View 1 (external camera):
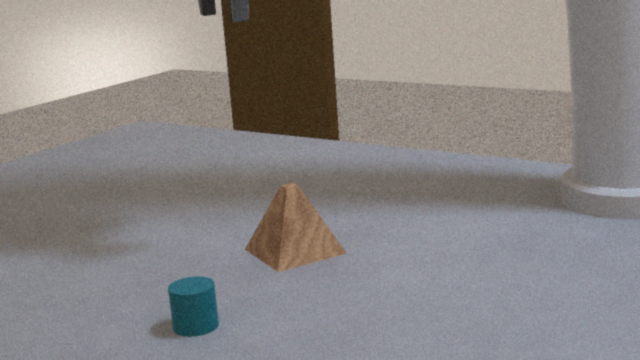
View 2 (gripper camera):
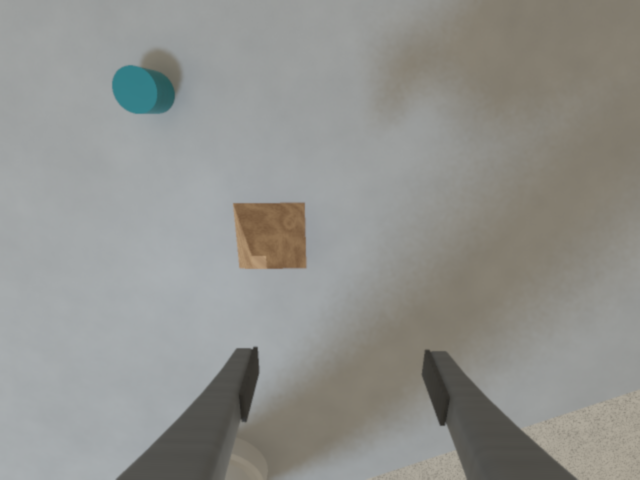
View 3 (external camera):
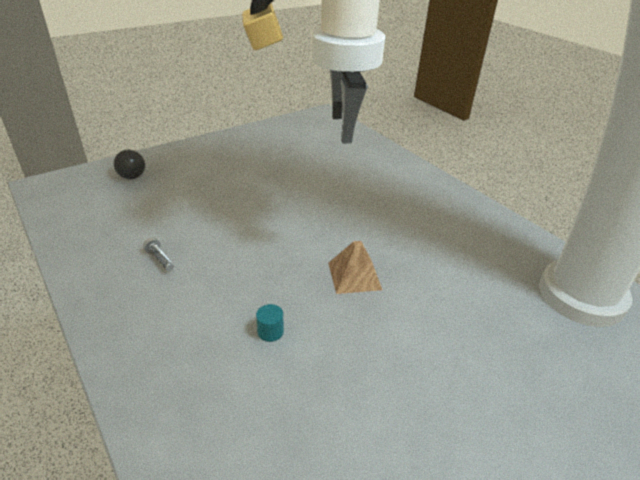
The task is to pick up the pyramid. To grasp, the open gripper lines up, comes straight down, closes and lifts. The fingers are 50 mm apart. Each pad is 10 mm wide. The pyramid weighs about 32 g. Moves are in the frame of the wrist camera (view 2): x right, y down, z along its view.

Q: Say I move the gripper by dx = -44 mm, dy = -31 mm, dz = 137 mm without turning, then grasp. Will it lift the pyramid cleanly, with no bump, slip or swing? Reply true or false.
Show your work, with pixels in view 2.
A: Open fingertips: (231, 248) and (302, 248)
Their height above the table: 21 mm
Way in: clear.
The fingers overlap it by 27 mm from their tips.
Width at the pads: 32 mm
Once gripped, the pads press on it about 25° from head-on.
Weight: about 32 g
Center of mass: (267, 243), 1 mm horizontally from the middle of where it's gripped
The pads can hold that.
Answer: true
